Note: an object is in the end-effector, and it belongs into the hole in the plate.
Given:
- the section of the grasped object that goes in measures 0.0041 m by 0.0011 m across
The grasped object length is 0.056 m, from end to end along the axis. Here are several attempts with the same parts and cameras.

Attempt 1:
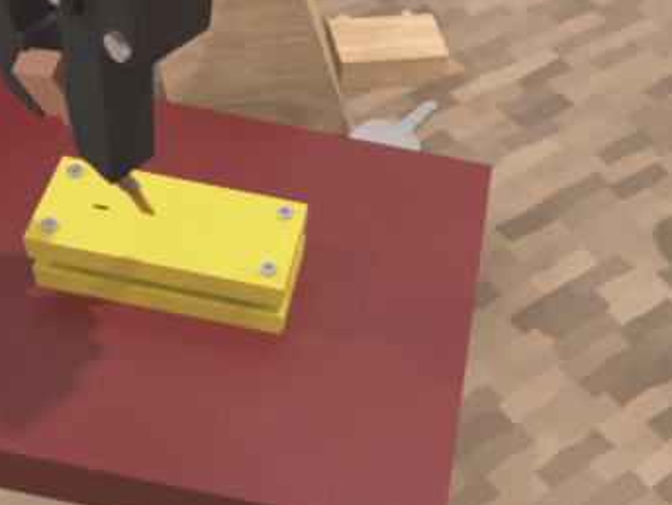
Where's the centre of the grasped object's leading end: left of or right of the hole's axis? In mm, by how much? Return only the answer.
12.1 mm right
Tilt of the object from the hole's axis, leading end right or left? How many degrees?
18 degrees right
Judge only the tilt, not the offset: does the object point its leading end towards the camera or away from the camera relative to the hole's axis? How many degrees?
9 degrees away
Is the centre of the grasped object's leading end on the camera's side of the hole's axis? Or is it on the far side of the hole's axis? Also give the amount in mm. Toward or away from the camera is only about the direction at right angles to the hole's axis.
24.5 mm to the camera's side
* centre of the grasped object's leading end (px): x=149, y=212

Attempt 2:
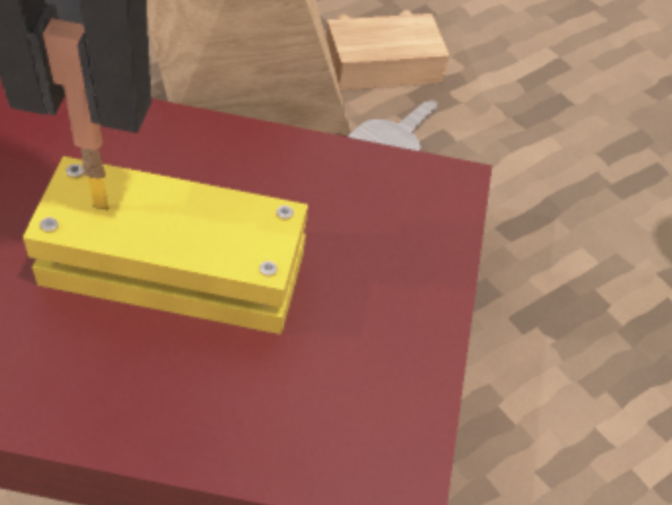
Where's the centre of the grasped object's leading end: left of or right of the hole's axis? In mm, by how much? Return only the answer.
0.0 mm
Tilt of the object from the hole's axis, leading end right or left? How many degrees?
0 degrees
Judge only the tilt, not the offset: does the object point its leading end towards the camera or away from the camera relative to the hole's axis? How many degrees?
0 degrees
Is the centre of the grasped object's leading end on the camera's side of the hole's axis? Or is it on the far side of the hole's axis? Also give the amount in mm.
0.0 mm
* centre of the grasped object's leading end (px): x=101, y=206

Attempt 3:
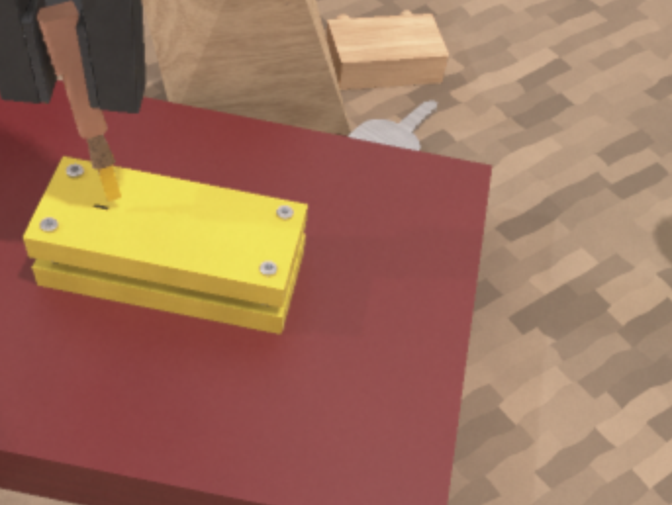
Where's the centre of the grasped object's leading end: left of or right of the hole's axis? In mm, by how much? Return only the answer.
4.0 mm right
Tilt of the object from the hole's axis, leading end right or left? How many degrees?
6 degrees right
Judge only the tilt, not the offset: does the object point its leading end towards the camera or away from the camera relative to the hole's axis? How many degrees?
3 degrees towards
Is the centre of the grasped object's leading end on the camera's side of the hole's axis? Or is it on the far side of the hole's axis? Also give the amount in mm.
1.4 mm to the camera's side
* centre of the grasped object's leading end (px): x=114, y=198

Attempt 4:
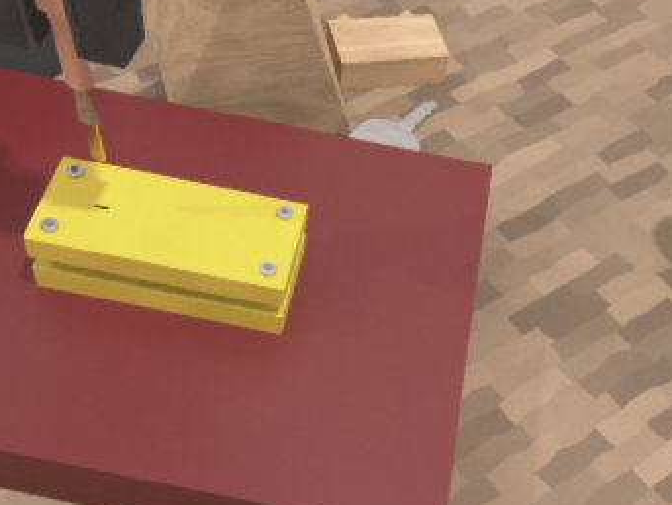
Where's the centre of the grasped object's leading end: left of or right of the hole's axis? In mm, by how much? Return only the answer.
1.9 mm right
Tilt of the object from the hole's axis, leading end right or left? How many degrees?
3 degrees right
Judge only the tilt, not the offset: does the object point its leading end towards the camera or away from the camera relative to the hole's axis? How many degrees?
2 degrees towards
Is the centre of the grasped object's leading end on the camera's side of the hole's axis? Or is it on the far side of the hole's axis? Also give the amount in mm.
0.8 mm to the camera's side
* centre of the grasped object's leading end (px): x=99, y=158

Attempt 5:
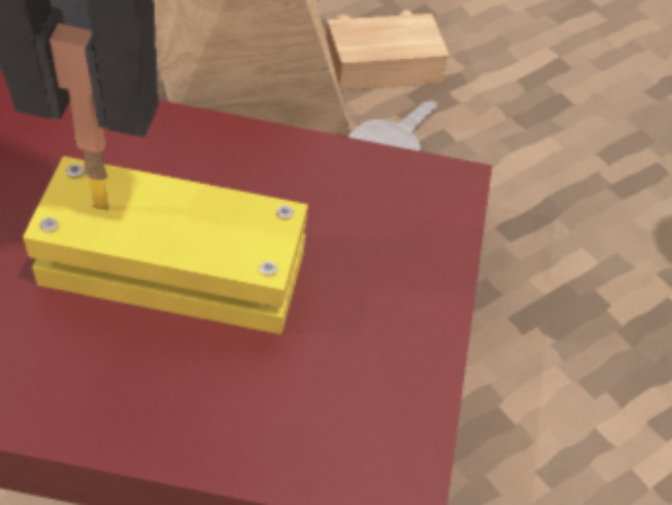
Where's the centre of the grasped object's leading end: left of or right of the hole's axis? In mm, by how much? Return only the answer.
0.1 mm right
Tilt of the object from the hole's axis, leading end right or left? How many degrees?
1 degree left
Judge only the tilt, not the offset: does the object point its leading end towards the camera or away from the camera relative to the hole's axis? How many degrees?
2 degrees away
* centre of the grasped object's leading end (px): x=101, y=206

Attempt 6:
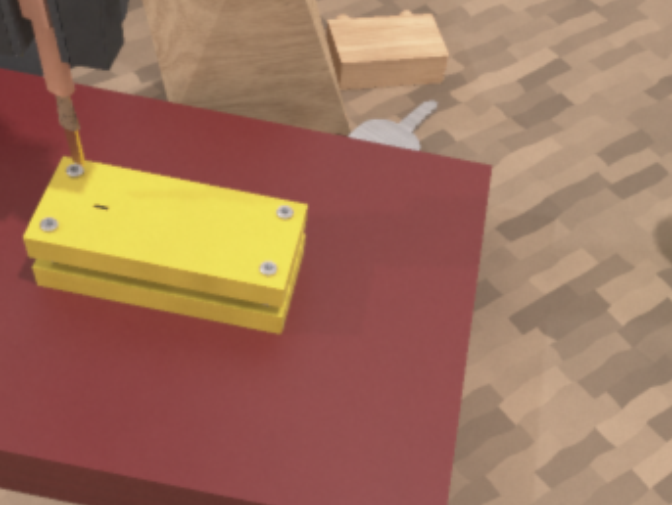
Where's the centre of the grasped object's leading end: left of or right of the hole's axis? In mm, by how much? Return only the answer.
3.5 mm left
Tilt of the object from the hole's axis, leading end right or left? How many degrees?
1 degree right
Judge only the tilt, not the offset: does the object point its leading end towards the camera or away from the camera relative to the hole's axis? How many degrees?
4 degrees towards
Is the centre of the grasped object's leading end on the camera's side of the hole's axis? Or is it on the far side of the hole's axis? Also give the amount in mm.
5.9 mm to the far side
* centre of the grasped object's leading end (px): x=78, y=162

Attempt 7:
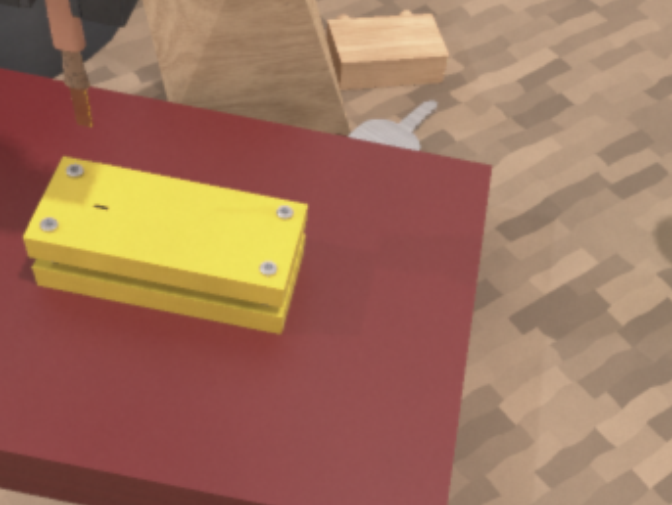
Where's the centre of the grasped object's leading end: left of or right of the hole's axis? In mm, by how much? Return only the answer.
0.0 mm
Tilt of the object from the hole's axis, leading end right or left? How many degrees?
0 degrees
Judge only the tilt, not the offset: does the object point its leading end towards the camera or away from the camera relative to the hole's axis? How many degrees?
0 degrees
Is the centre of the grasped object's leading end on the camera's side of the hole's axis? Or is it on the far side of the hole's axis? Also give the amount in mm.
0.0 mm
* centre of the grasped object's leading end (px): x=85, y=124

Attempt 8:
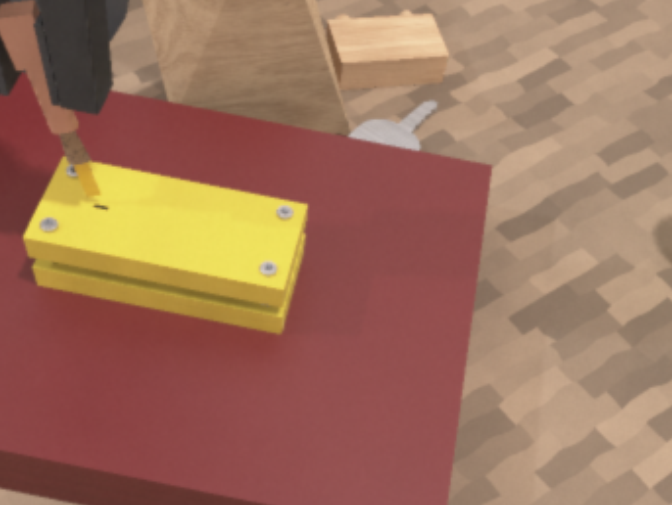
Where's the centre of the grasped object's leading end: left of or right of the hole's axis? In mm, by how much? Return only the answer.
1.3 mm left
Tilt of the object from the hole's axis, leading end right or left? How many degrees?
10 degrees right
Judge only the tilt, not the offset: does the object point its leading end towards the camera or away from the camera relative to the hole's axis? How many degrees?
4 degrees towards
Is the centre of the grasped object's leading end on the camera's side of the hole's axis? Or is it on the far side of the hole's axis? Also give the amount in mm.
2.1 mm to the far side
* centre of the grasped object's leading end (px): x=93, y=194
